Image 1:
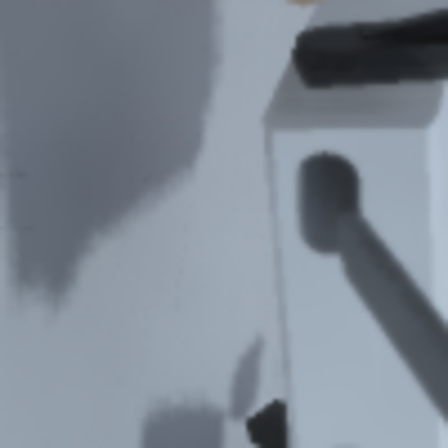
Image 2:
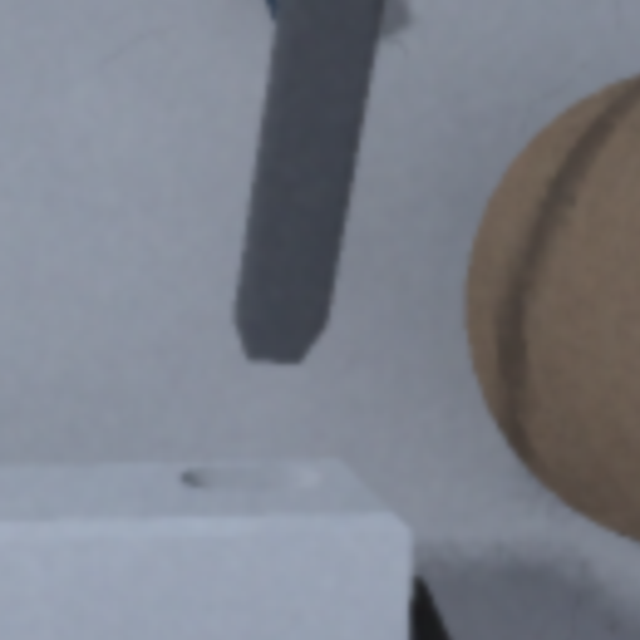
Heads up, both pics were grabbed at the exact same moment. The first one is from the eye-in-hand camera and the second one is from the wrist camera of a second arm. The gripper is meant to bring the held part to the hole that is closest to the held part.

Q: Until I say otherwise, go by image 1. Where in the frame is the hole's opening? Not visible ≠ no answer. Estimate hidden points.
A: (328, 204)

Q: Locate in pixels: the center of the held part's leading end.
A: (345, 234)

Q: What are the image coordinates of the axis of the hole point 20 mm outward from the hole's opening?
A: (306, 273)

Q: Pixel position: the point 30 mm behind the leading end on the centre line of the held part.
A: (417, 332)

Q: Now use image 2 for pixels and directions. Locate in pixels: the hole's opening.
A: (252, 477)

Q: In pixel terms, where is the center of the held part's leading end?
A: (274, 358)

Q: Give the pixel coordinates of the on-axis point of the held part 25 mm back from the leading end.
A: (315, 101)

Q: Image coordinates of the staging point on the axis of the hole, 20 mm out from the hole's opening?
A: (253, 266)

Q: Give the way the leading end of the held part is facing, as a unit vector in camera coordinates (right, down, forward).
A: [-0.06, 0.89, 0.46]

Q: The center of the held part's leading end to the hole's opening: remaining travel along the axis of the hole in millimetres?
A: 12.0 mm

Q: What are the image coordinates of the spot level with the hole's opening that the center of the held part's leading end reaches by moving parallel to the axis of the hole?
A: (273, 487)

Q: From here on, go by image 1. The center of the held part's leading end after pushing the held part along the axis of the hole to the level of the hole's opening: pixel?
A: (357, 194)

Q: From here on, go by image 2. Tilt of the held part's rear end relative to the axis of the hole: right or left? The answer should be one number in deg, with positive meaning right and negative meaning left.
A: 7

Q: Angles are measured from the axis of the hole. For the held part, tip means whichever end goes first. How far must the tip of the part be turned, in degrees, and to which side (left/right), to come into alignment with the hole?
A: 7 degrees, right

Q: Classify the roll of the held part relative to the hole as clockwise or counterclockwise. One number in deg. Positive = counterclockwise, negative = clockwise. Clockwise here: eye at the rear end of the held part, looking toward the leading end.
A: 0

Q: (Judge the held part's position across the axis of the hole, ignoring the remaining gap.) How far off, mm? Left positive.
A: -1.9 mm

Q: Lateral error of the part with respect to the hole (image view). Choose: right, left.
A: Right

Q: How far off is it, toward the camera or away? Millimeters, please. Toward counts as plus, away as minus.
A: +3.2 mm

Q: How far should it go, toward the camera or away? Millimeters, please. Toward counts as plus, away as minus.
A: -3.2 mm

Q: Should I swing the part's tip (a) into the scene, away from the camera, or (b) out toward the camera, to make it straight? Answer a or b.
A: b

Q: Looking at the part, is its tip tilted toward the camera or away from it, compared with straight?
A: away
